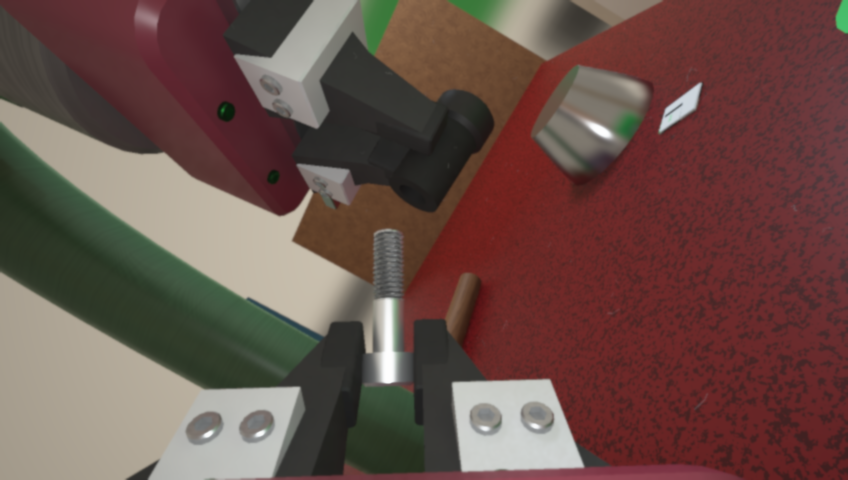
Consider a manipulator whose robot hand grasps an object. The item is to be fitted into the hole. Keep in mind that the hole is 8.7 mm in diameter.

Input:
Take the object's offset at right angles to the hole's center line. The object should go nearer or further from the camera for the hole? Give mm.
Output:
Further, 1.8 mm.
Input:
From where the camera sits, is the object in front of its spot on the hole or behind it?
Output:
in front
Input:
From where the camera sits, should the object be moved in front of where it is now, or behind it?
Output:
behind
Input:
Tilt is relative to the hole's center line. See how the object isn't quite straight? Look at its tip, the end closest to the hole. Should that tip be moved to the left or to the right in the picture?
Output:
Right
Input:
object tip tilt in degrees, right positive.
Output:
-31
